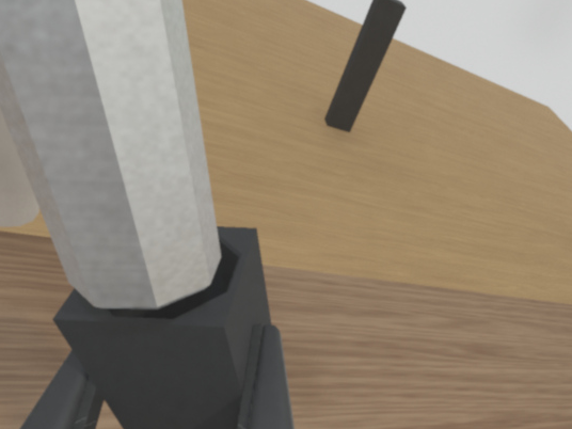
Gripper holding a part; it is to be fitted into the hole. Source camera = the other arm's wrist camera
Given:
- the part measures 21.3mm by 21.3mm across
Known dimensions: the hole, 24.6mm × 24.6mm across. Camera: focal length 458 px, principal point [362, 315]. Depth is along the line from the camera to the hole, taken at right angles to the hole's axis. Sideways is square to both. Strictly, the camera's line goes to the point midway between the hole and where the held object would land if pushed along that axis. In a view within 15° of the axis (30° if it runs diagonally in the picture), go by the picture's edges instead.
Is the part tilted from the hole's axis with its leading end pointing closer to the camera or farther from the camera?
closer
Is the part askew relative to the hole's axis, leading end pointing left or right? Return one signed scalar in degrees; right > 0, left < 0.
-5
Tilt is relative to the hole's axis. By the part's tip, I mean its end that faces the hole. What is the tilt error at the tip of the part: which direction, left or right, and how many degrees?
Left, 5°
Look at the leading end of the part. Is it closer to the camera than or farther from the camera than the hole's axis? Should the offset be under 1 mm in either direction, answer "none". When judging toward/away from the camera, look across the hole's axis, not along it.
closer
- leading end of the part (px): [151, 275]
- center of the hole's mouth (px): [166, 268]
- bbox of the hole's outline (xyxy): [91, 229, 236, 316]
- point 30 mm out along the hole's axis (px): [108, 102]
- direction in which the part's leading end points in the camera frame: [-0.05, 0.80, 0.60]
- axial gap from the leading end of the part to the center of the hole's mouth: 0.0056 m
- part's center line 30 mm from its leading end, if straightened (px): [76, 81]
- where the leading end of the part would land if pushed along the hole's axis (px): [160, 299]
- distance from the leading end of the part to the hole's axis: 0.0085 m
